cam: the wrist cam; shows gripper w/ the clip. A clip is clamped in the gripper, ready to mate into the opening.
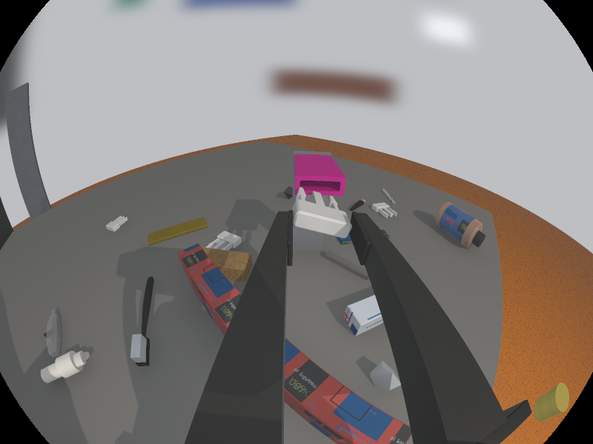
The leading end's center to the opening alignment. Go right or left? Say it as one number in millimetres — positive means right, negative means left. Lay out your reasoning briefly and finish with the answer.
Leading end at (315, 195), opening at (320, 185)
Gap along the axis ≈ 1.8 mm
Pushed straight in, it lands at (314, 194)
Its miss has a component of 7.6 px left
Scale that way ≈ 1.59 px/mm
Offset = 7.6 / 1.59 = 4.8 mm
Answer: 4.8

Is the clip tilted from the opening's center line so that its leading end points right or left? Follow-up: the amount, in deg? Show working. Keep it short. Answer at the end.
Leading end at (315, 195)
30 mm back along its center line: (321, 219)
If it were straight, that would be at (320, 220)
The difference has a component of 1.4 px right
At about 2.0 px/mm, that's 1.4 / 2.0 = 0.7 mm
Its rear end leans asin(0.7 / 30) = 1° that way, so its leading end points left
Answer: left, 1°

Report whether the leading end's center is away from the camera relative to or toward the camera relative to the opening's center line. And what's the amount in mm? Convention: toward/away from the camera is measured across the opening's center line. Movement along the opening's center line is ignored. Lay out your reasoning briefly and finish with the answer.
Leading end at (315, 195), opening at (320, 185)
Gap along the axis ≈ 1.8 mm
Pushed straight in, it lands at (314, 194)
Its miss has a component of 7.1 px away from the camera
Scale that way ≈ 1.45 px/mm
Offset = 7.1 / 1.45 = 4.9 mm
Answer: away, 4.9 mm

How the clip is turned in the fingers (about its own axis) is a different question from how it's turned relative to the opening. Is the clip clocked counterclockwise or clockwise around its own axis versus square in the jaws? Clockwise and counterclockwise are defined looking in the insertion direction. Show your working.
Across its leading end, its midline runs from (298, 191) to (331, 200)
Square in the fingers, that would run from (297, 195) to (332, 196)
So it's rolled about 15° clockwise
Answer: clockwise

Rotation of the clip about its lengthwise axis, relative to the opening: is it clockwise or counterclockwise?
clockwise

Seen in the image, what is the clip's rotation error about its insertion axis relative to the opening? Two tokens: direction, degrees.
clockwise 15

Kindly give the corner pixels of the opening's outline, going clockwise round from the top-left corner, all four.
(300, 180), (340, 181), (339, 191), (299, 190)

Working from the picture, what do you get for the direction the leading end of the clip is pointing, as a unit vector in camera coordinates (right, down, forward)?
[-0.03, -0.51, 0.86]
